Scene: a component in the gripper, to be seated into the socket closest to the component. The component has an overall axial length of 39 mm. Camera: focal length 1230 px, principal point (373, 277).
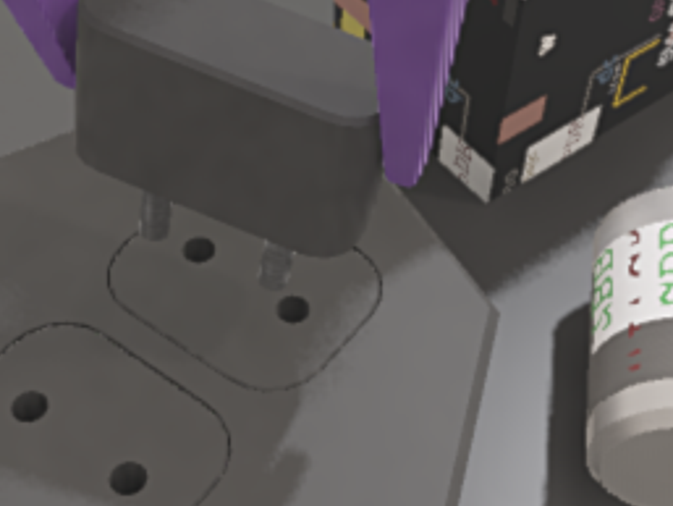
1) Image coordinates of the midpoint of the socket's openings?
(245, 279)
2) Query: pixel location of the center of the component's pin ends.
(212, 257)
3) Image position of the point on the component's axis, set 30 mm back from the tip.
(236, 95)
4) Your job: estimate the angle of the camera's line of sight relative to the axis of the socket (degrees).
38°
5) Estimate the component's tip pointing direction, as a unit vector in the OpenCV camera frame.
[-0.19, 0.68, 0.71]
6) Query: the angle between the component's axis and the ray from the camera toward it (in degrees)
44°
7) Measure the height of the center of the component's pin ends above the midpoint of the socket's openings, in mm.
12.6 mm
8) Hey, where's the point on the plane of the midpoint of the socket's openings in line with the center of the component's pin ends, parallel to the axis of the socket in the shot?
(217, 308)
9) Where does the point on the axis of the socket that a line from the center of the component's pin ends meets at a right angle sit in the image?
(242, 227)
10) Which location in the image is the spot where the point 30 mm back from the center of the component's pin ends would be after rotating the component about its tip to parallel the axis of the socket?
(199, 108)
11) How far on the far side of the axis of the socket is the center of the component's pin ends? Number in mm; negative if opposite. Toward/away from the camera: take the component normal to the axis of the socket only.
-5.4
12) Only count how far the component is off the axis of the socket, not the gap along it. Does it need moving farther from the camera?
Yes.
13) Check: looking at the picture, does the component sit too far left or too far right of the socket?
Too far left
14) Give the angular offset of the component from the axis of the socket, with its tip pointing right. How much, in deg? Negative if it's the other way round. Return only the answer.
-9
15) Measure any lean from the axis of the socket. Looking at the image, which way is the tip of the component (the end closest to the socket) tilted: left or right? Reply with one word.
left
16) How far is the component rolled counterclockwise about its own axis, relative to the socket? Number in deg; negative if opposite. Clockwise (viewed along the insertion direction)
15
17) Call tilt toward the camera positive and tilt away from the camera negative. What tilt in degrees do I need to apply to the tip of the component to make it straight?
-5°
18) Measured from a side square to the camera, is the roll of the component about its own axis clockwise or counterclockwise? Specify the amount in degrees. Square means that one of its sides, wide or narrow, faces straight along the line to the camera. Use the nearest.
Clockwise, 19°
